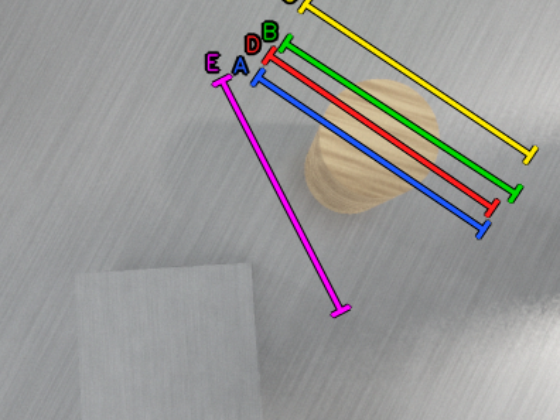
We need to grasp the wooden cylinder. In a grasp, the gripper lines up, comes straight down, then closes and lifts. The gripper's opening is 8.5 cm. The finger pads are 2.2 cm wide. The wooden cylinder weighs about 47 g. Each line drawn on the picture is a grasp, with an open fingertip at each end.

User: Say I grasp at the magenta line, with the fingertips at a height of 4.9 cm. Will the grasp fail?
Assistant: Yes.
